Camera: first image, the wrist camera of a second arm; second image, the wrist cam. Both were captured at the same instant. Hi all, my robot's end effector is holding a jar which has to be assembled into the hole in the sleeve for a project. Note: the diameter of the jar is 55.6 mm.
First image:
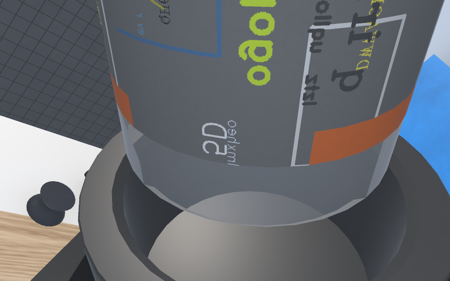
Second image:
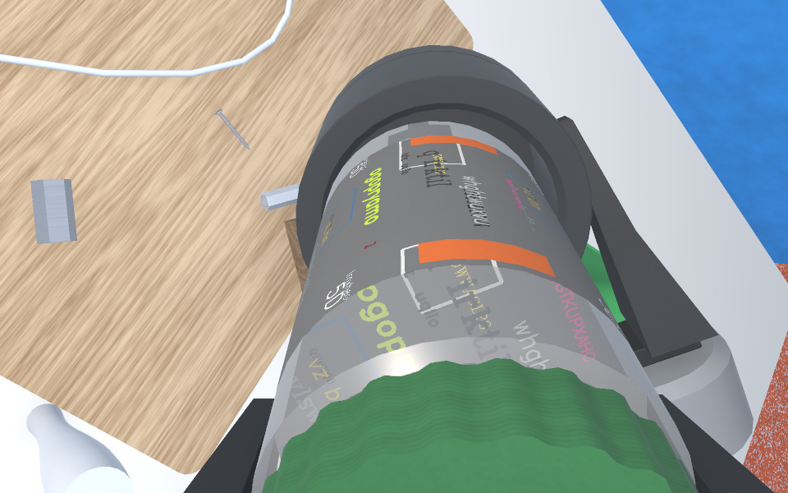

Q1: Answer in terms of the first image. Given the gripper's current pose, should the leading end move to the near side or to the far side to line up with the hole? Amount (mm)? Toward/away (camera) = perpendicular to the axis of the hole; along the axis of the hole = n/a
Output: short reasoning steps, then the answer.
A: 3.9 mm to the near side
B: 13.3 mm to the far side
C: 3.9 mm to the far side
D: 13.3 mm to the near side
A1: The first image: leading end at [254, 135], hole at [262, 172]
The second image: leading end at [432, 225], hole at [443, 225]
Let g be the gap along the axis, d the offset away from the first image's camera, and s the offset to the right in the first image
s ≈ -2.3 mm
In the first image it looks 8.1 mm out along the axis: 0.75 g + 0.66 d + 0.01 s = 8.1
In the second image it looks -0.3 mm out along the axis: 0.4 g - 0.91 d - 0.11 s = -0.3
Solving: g = 7.4 mm, d = 3.9 mm
Final answer: A

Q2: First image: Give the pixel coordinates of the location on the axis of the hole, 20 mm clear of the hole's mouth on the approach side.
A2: [268, 95]

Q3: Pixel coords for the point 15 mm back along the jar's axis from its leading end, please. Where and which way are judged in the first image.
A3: [258, 74]

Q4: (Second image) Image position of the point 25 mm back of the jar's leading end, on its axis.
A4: [438, 270]

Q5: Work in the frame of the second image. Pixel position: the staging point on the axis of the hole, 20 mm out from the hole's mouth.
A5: [448, 258]

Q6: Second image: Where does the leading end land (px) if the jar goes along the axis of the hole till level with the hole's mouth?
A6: [431, 214]

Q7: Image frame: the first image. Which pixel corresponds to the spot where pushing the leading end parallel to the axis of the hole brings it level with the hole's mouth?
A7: [253, 161]
